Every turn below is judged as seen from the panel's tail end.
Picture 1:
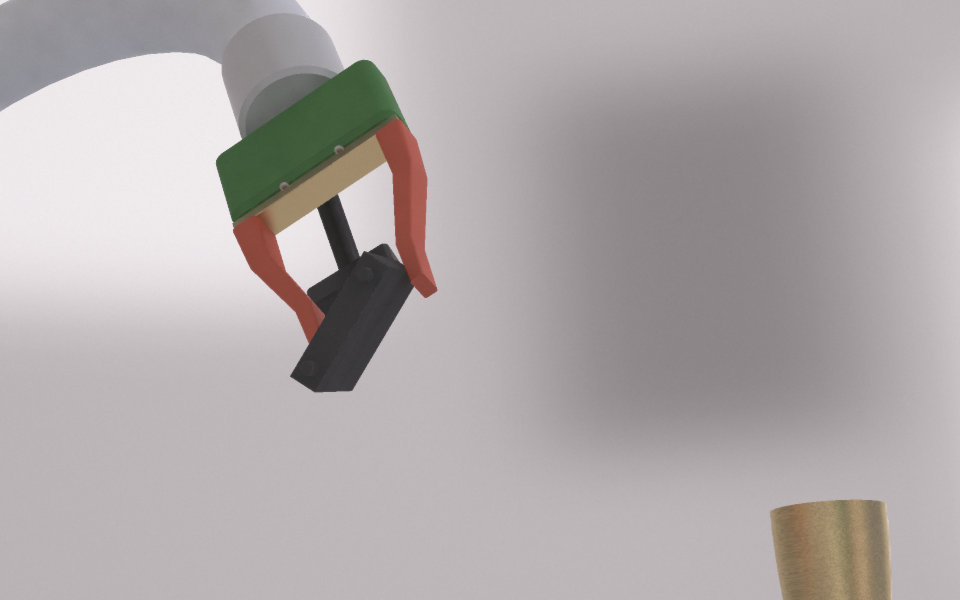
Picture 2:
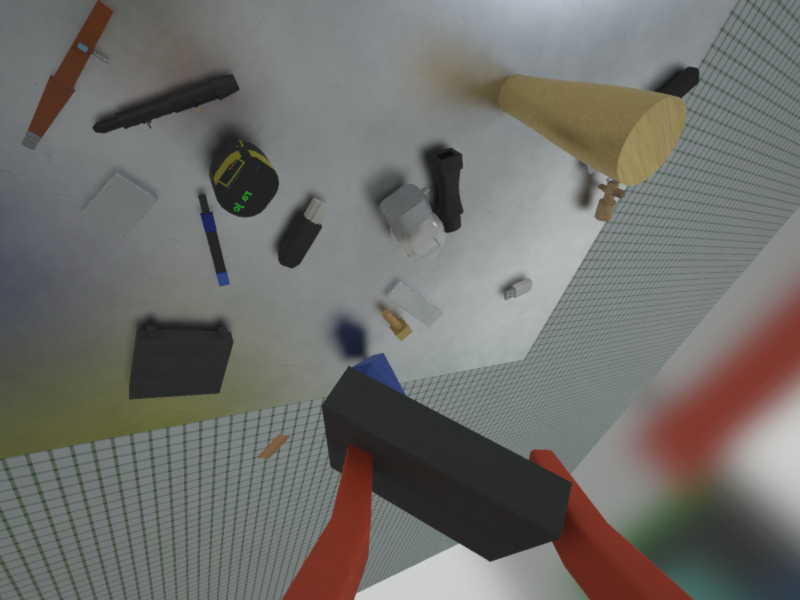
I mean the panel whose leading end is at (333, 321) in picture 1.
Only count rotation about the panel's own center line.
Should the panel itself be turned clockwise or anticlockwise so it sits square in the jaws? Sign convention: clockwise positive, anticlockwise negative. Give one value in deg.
-27
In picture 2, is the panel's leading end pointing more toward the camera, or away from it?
away
